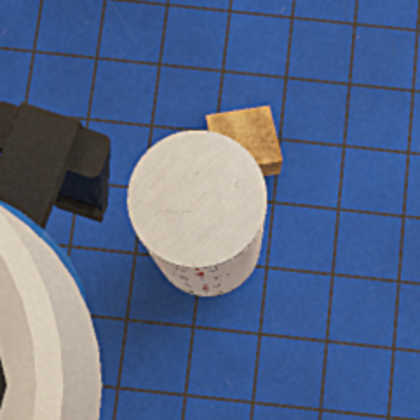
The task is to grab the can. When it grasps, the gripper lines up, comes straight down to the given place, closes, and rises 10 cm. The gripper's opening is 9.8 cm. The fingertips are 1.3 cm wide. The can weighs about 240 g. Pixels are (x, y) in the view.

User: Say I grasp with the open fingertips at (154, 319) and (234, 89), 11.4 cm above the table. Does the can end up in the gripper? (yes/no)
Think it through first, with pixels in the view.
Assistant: Way in: clear.
The fingers overlap it by 2.0 cm from their tips.
Width at the pads: 5.2 cm
Once gripped, the pads press on it head-on.
Weight: about 240 g
Center of mass: (203, 224), 0.2 cm horizontally from the middle of where it's gripped
The pads can hold that.
Answer: yes
